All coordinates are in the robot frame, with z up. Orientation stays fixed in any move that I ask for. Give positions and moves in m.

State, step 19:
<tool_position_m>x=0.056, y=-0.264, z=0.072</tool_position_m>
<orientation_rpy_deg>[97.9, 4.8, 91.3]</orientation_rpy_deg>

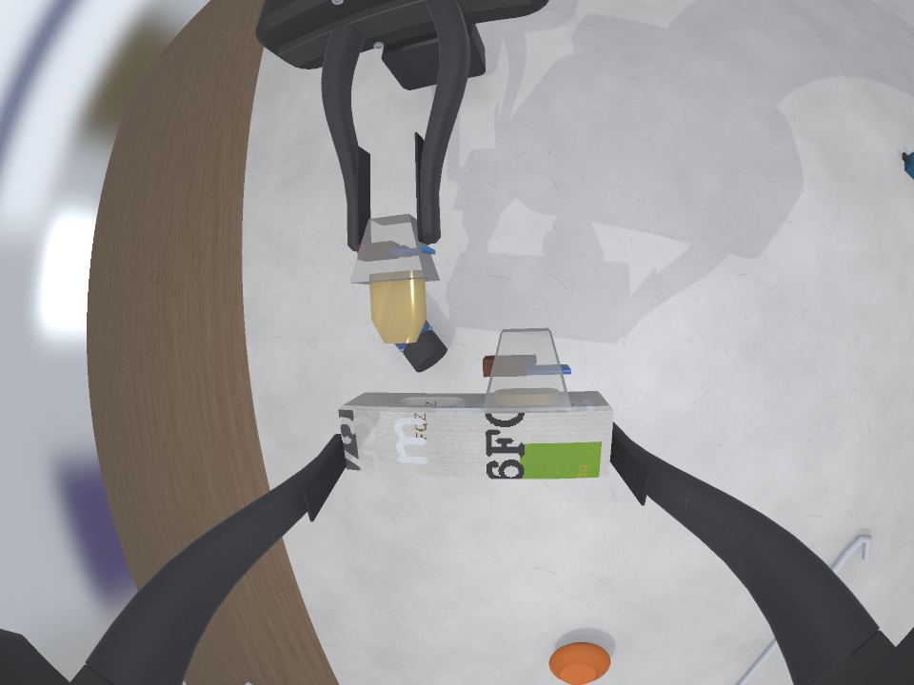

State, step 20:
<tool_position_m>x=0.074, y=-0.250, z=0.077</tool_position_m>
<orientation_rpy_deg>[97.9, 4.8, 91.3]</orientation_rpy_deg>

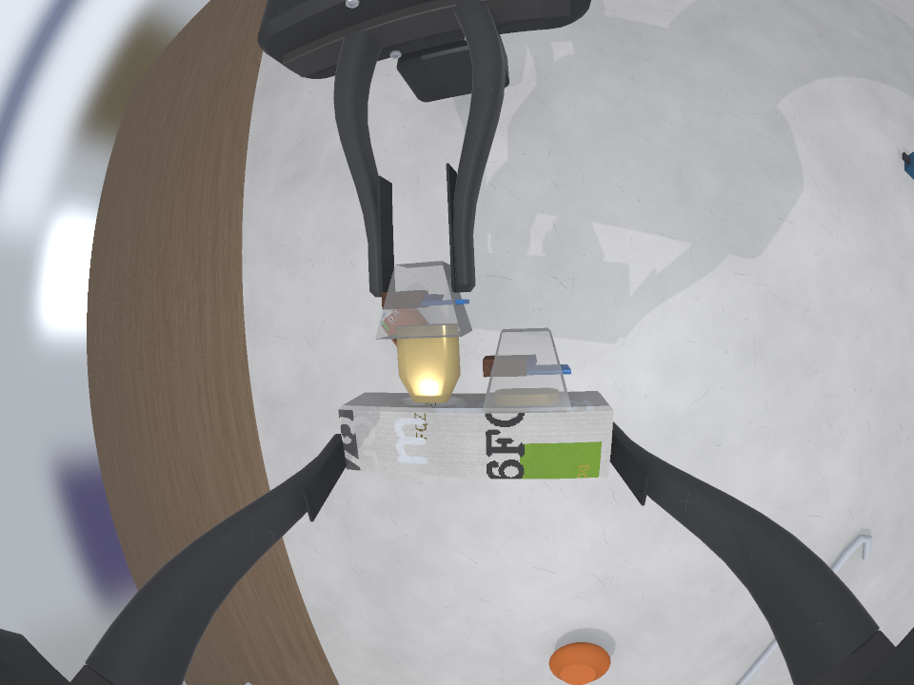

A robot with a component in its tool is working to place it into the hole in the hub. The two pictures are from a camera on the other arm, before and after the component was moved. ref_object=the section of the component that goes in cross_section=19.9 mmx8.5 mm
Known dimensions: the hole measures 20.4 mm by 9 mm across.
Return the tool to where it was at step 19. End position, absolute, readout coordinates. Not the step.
x=0.056, y=-0.264, z=0.072
